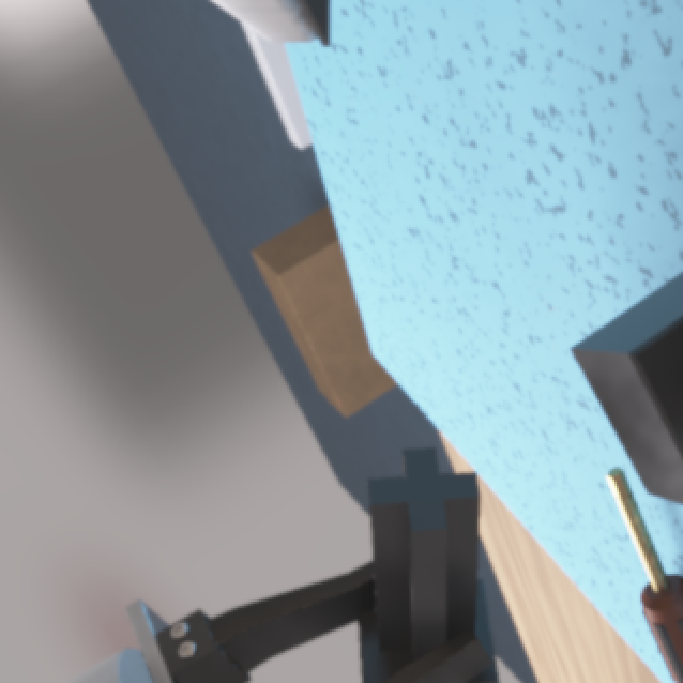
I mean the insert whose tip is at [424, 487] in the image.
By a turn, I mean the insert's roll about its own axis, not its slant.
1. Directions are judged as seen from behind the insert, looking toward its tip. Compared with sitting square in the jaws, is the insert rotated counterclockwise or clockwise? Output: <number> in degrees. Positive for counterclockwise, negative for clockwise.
20
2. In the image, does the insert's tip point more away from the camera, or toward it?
toward
